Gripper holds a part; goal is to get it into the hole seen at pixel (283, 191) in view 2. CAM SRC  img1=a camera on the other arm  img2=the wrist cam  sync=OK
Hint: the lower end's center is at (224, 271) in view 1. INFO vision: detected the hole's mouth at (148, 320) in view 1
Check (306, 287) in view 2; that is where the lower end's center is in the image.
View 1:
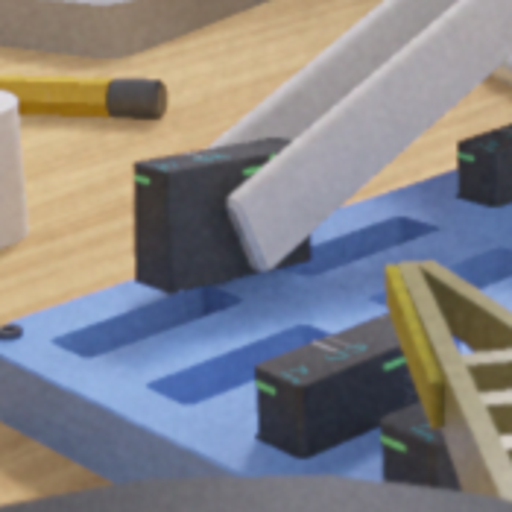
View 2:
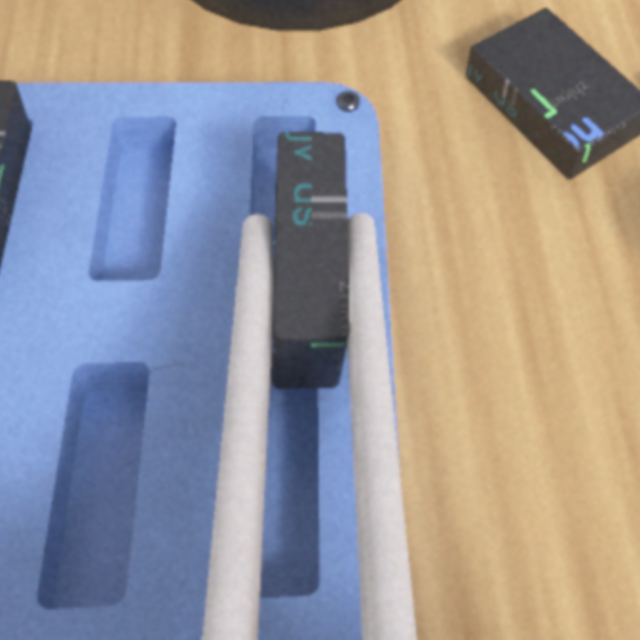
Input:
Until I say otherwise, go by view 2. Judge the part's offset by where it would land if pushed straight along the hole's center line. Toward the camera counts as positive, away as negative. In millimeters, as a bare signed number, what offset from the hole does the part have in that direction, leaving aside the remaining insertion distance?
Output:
19.7

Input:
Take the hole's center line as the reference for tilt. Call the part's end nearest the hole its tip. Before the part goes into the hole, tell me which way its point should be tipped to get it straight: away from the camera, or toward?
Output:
Toward

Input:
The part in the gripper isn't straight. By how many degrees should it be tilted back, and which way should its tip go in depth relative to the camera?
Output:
6°, tip toward the camera

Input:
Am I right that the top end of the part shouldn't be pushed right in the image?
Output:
Yes

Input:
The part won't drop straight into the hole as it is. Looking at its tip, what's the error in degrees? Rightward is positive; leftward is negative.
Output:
-2°

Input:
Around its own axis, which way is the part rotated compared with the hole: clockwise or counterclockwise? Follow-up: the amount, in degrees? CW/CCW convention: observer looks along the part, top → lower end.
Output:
0°

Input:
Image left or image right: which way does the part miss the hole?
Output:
Image right

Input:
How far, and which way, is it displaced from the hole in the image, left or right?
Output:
3.3 mm right
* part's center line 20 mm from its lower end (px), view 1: (224, 157)
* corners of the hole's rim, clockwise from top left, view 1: (45, 340), (205, 283), (248, 300), (87, 360)
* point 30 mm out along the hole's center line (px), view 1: (136, 145)
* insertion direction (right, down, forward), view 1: [0.05, 0.94, 0.34]
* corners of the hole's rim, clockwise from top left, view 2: (253, 116), (316, 115), (317, 276), (246, 278)
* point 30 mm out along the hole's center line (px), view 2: (279, 76)
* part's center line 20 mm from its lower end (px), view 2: (311, 229)
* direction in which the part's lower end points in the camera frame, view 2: [-0.12, 0.58, 0.81]
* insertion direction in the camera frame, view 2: [-0.07, 0.66, 0.75]
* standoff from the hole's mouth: 0.19 cm
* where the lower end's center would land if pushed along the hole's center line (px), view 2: (306, 293)
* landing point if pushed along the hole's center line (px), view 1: (225, 281)

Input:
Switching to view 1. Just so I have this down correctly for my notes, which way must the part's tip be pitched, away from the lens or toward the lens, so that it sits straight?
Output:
Away

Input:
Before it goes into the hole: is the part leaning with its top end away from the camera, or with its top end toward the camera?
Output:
away
